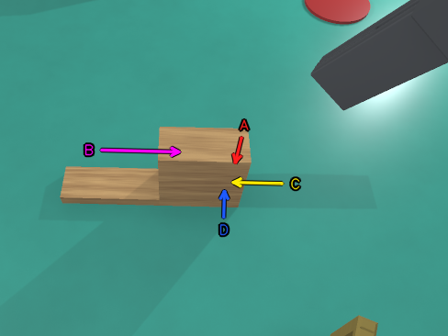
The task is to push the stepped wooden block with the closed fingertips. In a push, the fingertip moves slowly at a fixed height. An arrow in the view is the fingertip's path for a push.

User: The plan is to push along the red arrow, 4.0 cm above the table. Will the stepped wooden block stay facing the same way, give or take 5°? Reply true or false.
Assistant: false

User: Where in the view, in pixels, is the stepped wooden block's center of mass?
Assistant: (186, 172)

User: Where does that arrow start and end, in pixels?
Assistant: From (241, 137) to (235, 162)
